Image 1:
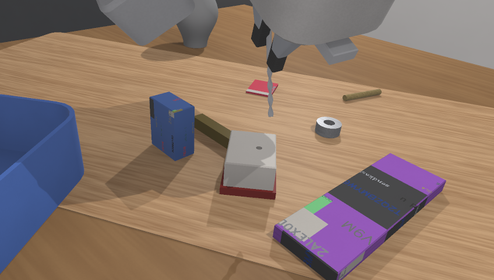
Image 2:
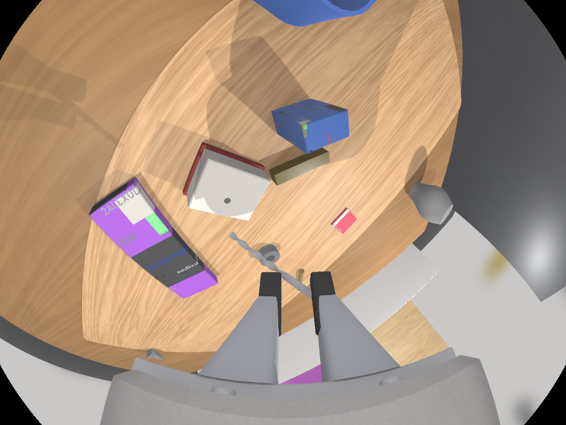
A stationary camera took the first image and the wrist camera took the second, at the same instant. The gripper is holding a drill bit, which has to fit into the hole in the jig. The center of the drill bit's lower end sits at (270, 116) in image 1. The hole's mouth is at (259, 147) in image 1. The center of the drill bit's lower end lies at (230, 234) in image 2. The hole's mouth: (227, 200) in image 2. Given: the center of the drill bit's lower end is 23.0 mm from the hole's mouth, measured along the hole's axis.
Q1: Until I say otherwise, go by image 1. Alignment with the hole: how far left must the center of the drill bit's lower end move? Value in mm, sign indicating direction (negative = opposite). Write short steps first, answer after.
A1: Leading end at (270, 116), hole at (259, 147)
Gap along the axis ≈ 23.0 mm
Pushed straight in, it lands at (266, 150)
Its miss has a component of 7.8 px right
Scale that way ≈ 1.63 px/mm
Offset = 7.8 / 1.63 = 4.8 mm
Answer: 4.8
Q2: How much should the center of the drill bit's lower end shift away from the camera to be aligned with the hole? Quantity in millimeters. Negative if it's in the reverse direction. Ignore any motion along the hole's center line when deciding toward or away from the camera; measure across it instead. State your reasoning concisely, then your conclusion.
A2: Image 1: leading end at (270, 116), hole at (259, 147)
Image 2: leading end at (230, 234), hole at (227, 200)
Let g be the gap along the axis, d the offset away from image 1's camera, and s the offset to the right in image 1
s ≈ 4.8 mm
In image 1 it looks 18.7 mm out along the axis: 0.85 g + 0.52 d - 0.01 s = 18.7
In image 2 it looks -4.6 mm across the axis (right is positive): 0.72 d - 0.7 s = -4.6
Solving: g = 23.1 mm, d = -1.7 mm
Answer: 1.7
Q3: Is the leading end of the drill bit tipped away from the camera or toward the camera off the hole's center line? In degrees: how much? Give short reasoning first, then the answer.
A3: If it were straight, the drill bit would be seen about 63° from end-on
It's seen about 91° from end-on
Its back end leans 91 - 63 = 28° away from the camera, so its leading end points toward the camera
Answer: 28° toward
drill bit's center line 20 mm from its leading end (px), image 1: (269, 82)
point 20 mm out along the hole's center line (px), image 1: (262, 119)
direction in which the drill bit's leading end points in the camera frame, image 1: [0.03, 1.00, 0.04]
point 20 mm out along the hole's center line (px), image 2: (236, 223)
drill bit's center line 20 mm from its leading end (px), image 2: (262, 259)
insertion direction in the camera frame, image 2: [-0.43, -0.58, 0.69]
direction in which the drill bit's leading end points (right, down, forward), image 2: [-0.79, -0.50, 0.35]
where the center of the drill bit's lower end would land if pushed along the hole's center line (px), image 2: (221, 206)
